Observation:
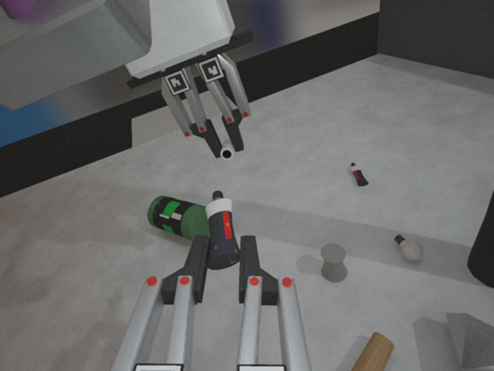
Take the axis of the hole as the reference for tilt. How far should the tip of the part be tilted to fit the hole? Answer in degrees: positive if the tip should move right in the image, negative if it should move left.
+11°

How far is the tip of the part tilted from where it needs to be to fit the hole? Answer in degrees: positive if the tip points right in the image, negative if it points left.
-11°
